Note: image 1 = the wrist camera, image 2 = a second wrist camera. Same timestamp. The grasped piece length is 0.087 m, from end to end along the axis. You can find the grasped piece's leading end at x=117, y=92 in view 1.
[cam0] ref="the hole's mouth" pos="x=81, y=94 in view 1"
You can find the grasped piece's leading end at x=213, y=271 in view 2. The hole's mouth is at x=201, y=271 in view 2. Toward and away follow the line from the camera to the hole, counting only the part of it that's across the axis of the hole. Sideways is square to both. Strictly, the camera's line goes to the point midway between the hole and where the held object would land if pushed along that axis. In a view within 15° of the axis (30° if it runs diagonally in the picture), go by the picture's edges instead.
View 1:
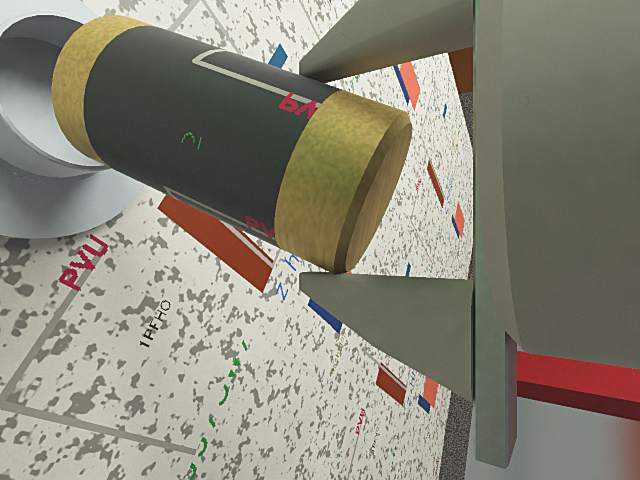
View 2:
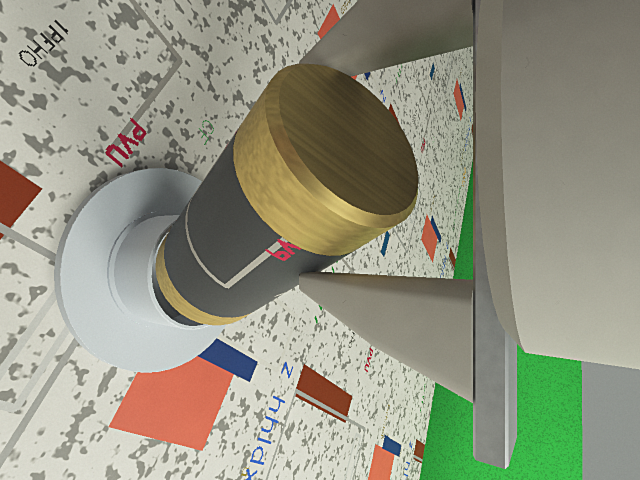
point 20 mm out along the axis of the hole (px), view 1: x=115, y=79
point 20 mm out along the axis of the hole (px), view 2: x=235, y=273
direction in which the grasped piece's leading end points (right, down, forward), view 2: [-0.57, 0.40, 0.72]
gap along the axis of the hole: 12.4 mm
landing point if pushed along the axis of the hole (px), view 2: x=192, y=269
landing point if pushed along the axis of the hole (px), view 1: x=96, y=101
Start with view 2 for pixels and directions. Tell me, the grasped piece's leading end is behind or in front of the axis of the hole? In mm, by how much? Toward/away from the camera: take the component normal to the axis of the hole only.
4.6 mm in front
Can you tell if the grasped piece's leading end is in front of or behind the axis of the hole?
in front
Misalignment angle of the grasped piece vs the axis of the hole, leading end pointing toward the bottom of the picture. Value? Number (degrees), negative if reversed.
21
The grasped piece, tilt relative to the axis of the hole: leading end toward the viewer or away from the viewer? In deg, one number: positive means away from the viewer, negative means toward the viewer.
21
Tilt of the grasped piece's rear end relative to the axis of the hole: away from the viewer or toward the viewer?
toward
